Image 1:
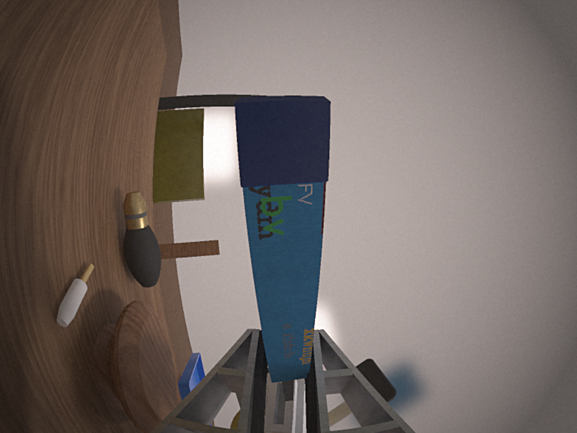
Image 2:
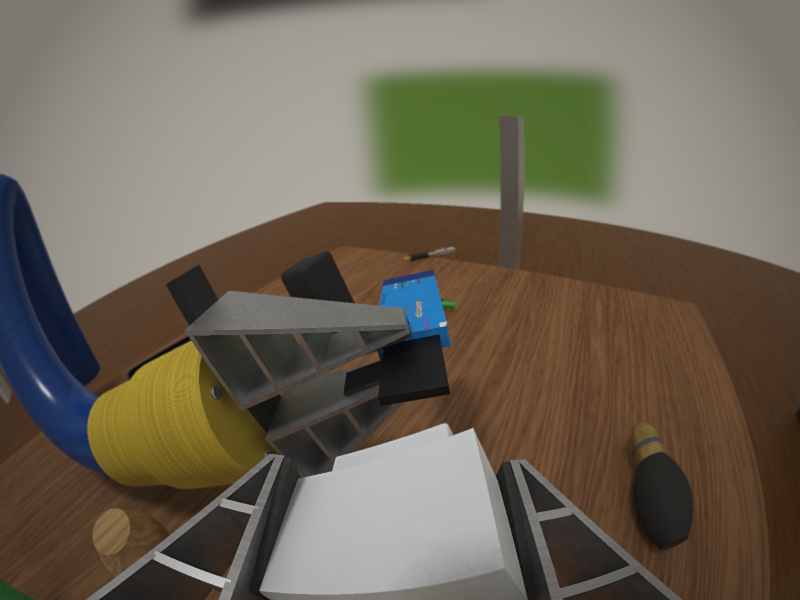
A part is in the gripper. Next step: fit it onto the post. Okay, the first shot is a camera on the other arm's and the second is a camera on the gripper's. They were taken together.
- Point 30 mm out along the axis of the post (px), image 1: (286, 399)
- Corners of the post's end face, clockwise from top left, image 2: (377, 397), (448, 385), (450, 394), (380, 405)
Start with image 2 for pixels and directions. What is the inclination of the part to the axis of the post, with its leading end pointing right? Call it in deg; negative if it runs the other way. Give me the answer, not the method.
0.9
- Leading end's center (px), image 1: (280, 403)
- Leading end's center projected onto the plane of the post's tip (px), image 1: (278, 390)
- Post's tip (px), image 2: (414, 396)
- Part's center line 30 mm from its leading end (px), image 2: (392, 568)
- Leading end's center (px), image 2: (399, 458)
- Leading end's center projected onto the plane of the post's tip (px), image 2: (400, 407)
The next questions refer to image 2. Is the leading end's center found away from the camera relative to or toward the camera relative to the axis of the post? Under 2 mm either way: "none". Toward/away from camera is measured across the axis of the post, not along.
Away
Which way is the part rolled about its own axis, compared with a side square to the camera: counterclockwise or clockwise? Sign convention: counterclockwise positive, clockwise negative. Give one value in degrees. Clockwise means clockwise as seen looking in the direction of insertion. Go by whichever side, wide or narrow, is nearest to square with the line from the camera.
27.6
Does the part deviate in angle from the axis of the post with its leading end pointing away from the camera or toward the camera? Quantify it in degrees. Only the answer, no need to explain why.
Away, 6.0 deg
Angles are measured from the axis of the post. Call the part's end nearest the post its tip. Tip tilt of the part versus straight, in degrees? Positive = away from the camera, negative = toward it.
+6.0°
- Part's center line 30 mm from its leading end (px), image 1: (288, 415)
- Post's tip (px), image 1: (285, 378)
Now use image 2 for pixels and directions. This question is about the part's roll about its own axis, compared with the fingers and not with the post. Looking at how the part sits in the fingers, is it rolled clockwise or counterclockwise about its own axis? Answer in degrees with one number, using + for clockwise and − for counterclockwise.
-25.9
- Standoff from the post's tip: 19.0 mm
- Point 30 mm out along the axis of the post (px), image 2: (416, 485)
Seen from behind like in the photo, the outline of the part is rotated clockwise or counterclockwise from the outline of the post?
counterclockwise
